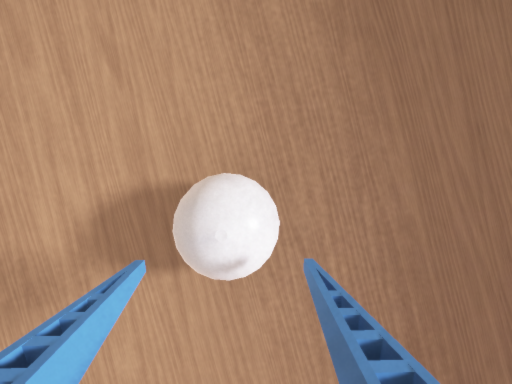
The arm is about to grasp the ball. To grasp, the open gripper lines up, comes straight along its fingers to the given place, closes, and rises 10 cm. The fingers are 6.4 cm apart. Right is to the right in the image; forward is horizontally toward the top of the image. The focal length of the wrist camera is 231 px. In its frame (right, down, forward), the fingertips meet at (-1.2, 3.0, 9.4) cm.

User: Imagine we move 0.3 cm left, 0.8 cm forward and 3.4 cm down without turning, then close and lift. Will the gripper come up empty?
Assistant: No.
